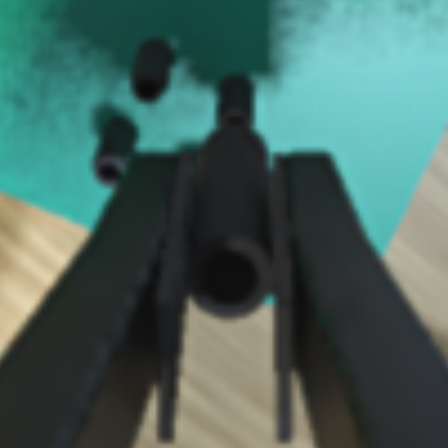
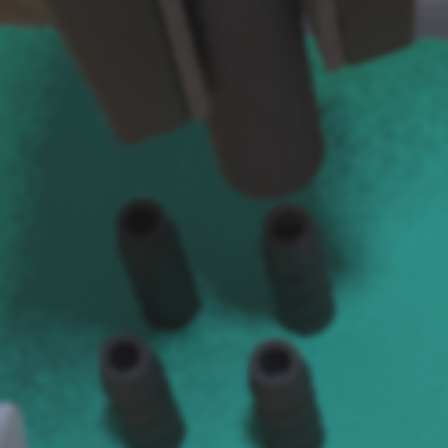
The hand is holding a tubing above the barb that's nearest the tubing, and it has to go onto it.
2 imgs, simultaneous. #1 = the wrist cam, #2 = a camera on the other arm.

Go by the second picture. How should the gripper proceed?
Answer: It's lined up and straight, so guide it straight on.
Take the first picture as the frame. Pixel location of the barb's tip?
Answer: (235, 126)
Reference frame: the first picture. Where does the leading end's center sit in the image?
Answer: (233, 156)
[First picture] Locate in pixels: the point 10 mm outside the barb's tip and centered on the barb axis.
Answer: (234, 151)
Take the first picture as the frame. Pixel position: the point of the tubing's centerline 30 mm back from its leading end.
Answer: (229, 255)
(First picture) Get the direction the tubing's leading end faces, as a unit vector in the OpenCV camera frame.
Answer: [0.00, -0.16, 0.99]
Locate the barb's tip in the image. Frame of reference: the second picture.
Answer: (287, 226)
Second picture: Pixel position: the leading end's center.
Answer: (271, 153)
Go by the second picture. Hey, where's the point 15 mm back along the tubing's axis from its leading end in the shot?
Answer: (246, 43)
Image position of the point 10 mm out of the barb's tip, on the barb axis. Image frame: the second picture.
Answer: (273, 163)
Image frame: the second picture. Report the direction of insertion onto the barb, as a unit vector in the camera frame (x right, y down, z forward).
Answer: [0.02, 0.39, 0.92]
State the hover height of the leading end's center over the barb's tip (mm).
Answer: 11.6 mm
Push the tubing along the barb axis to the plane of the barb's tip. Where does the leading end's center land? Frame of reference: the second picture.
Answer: (287, 226)
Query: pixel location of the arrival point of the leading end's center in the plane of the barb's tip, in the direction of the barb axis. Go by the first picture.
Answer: (235, 126)
